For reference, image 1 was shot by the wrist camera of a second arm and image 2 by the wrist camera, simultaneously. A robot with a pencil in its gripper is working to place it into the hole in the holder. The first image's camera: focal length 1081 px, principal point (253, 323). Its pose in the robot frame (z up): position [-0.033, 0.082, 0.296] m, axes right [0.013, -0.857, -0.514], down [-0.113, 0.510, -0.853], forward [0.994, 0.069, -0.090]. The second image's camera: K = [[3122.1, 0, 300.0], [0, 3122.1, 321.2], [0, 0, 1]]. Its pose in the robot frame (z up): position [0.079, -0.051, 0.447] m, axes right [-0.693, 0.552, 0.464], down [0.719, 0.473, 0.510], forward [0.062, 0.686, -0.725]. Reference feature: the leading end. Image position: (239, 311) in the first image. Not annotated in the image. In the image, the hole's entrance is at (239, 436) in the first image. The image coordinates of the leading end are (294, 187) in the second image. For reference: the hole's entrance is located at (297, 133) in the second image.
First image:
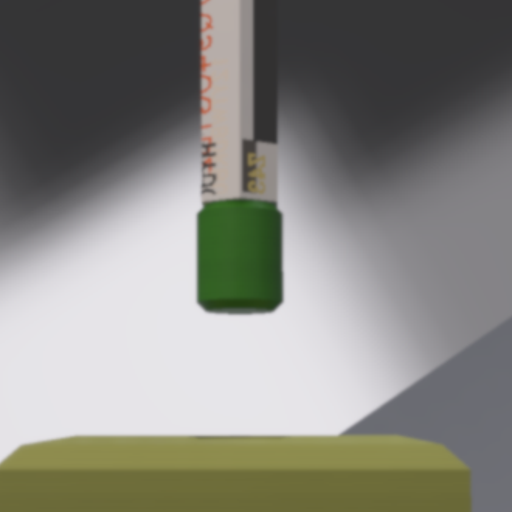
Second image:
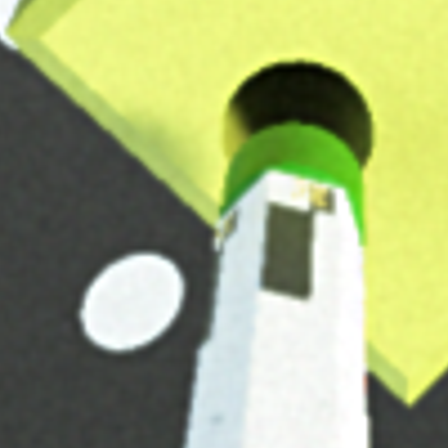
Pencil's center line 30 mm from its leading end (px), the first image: (240, 45)
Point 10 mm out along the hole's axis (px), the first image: (239, 345)
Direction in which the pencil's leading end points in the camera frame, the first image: [0.00, 1.00, -0.07]
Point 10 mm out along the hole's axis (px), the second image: (295, 172)
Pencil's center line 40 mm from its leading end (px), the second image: (280, 390)
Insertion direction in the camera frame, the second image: [0.02, -0.33, 0.95]
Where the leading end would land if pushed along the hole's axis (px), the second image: (297, 133)
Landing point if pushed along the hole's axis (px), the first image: (239, 436)
